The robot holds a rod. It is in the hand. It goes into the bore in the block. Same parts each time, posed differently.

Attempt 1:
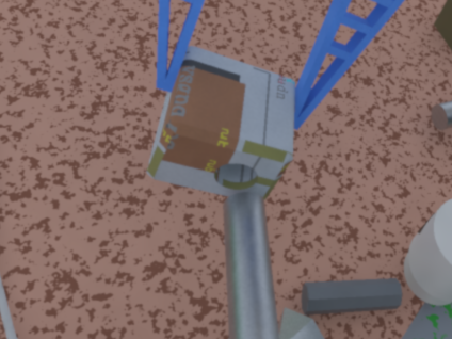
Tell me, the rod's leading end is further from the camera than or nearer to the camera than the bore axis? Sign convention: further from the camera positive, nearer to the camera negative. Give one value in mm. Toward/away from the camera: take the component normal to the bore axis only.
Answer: 9.5
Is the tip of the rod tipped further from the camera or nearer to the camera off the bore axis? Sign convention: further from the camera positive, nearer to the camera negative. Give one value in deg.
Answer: 3
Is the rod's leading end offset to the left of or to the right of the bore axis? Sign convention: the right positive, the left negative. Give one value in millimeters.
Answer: 3.1
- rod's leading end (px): (244, 204)

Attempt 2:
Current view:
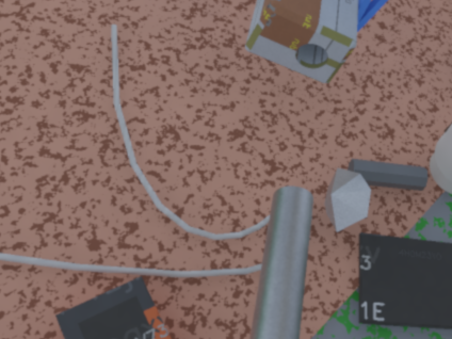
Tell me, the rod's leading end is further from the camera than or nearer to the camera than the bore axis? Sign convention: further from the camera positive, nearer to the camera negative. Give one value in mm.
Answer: 0.0
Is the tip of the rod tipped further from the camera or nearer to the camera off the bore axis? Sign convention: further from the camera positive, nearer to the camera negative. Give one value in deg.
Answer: 0
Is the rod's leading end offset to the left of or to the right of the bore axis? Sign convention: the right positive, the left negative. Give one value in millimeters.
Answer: 0.0
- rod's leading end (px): (293, 198)

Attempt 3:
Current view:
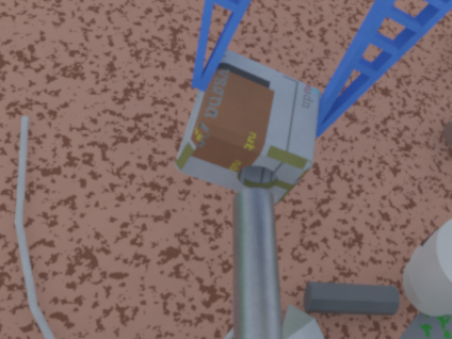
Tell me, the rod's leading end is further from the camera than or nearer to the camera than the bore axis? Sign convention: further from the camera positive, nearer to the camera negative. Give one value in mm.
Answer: 0.0
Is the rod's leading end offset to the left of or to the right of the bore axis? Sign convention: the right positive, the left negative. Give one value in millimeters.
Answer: 0.0
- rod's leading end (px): (253, 200)

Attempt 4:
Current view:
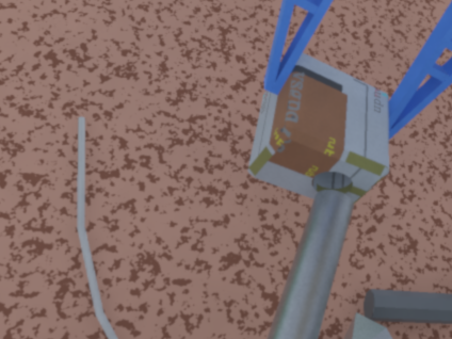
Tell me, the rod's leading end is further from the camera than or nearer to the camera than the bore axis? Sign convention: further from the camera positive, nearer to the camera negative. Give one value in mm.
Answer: 3.6
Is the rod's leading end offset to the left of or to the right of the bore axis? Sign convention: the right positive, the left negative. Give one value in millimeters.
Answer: 1.0
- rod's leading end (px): (334, 202)

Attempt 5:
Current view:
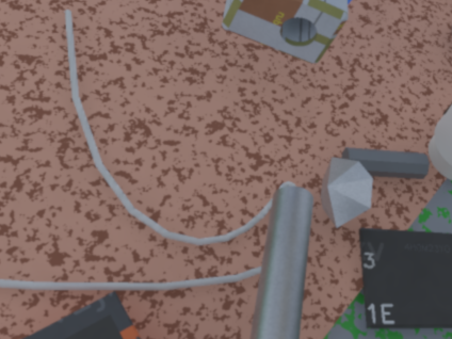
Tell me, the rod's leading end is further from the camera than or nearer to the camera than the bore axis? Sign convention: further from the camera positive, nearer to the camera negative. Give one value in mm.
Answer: 21.5
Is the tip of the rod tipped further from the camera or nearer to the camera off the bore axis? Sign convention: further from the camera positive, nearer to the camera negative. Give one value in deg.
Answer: -1
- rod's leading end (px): (293, 198)
